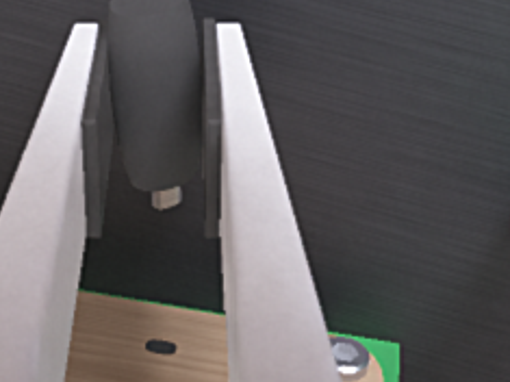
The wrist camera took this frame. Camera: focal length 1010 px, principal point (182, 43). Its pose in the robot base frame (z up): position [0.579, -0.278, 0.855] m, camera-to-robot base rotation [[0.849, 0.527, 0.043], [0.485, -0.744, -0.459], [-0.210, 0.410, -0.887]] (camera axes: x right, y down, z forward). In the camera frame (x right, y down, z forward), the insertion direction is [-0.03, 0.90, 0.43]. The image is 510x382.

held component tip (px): (167, 201)
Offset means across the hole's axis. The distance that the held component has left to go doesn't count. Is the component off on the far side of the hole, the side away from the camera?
Yes
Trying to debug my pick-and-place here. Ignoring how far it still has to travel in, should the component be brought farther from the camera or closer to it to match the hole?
Closer
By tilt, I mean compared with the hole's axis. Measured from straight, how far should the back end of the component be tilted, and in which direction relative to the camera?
9.9°, away from the camera
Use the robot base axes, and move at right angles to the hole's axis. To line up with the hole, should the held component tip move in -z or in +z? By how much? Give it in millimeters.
+z, 5 mm
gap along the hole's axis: 21 mm
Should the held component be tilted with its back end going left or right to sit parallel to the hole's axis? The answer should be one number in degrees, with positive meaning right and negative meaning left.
5.3
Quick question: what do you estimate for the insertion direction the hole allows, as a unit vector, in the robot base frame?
[0.47, -0.88, 0.00]
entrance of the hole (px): (160, 347)
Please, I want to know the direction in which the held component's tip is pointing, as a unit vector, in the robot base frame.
[0.51, -0.84, -0.19]
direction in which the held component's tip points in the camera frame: [0.06, 0.82, 0.57]
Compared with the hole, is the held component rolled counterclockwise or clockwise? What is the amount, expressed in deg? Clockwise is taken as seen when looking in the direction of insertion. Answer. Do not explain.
counterclockwise, 35.5°
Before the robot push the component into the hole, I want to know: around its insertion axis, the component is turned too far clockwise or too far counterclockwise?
Too far counterclockwise
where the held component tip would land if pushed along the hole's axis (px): (163, 323)
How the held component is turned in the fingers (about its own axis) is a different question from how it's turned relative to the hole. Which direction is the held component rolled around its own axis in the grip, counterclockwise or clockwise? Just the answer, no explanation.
counterclockwise
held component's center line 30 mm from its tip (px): (149, 14)
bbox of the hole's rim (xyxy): [144, 339, 177, 355]
